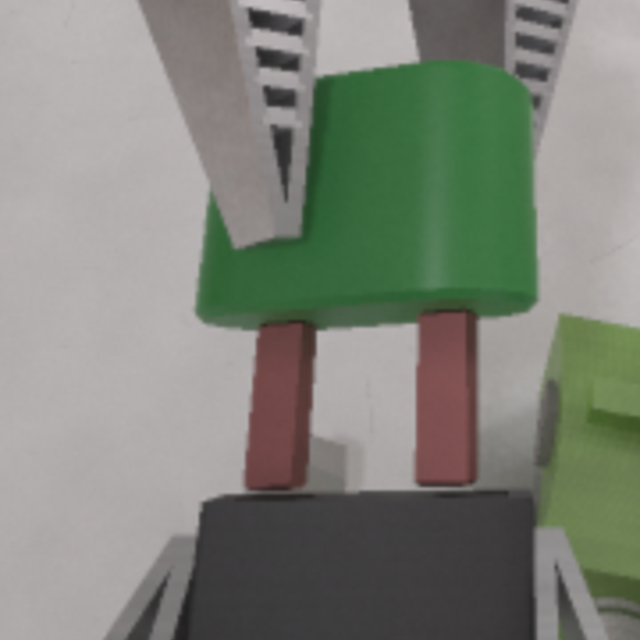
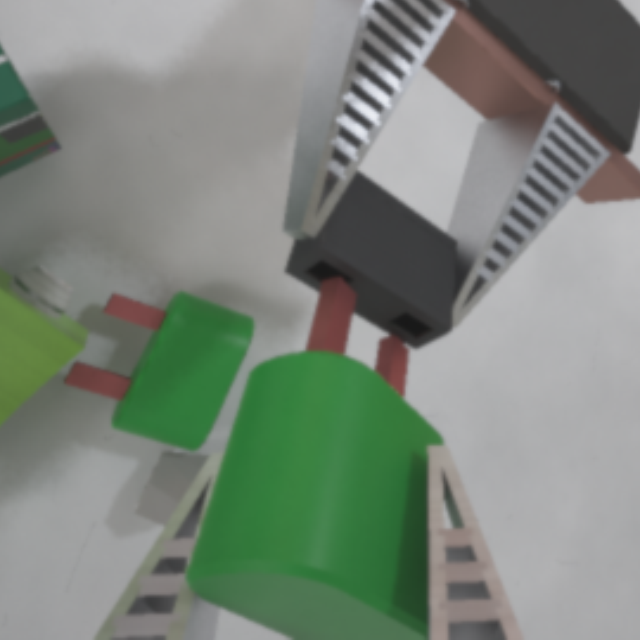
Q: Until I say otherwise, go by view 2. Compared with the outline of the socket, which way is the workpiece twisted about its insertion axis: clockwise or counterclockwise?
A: It's twisted clockwise.
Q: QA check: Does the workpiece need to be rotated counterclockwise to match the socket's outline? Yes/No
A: Yes
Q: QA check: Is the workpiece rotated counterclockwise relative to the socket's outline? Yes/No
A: No
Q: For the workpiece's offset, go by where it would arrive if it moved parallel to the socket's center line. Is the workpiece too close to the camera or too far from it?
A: Too far
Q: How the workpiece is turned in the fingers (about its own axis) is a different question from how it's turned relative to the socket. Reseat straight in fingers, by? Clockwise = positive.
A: +28°
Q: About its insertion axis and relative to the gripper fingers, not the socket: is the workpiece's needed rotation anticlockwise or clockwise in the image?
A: clockwise
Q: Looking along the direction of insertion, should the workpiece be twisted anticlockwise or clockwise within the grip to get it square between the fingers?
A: clockwise
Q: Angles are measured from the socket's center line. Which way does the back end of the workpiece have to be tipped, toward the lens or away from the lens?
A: Toward the lens
